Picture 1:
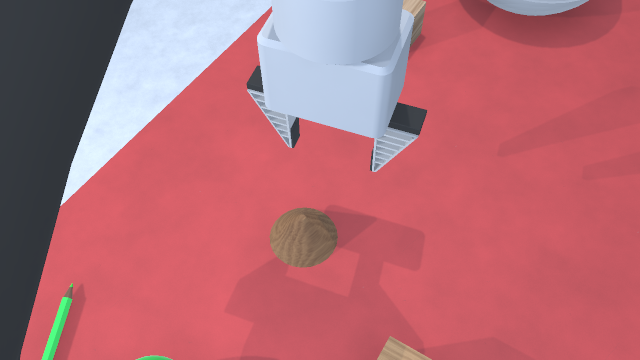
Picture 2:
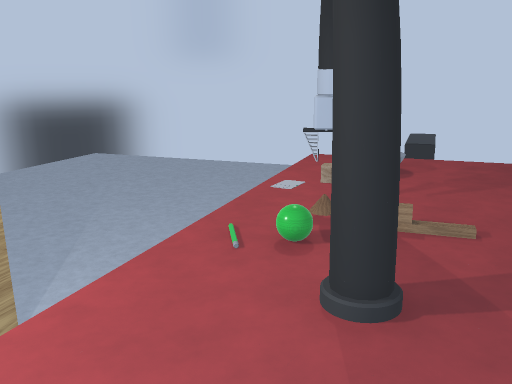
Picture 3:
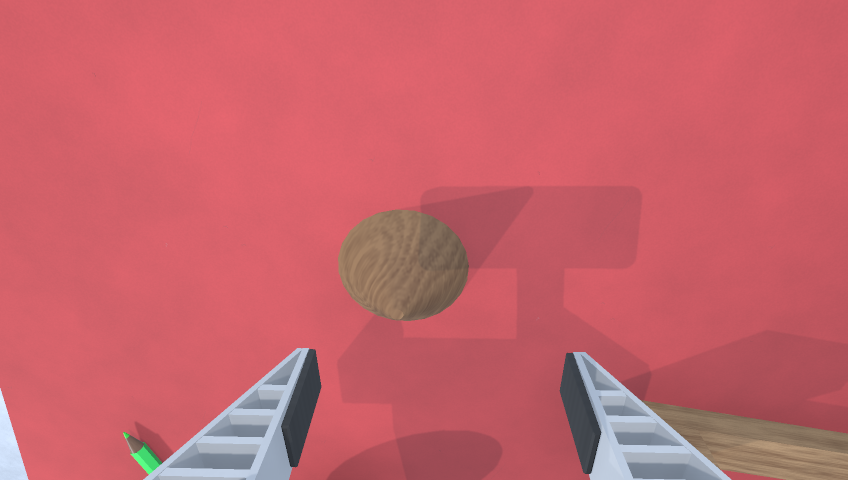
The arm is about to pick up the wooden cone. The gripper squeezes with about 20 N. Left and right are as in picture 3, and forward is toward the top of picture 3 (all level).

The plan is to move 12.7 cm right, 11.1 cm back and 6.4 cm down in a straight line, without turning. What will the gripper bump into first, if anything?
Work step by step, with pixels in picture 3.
Path of the gripper's tip: (439, 369) to (705, 453)
Height above the table: 9.2 cm to 2.8 cm
After 15.7 cm, a finger hits the stepped wooden block at (618, 466).
Answer: The stepped wooden block
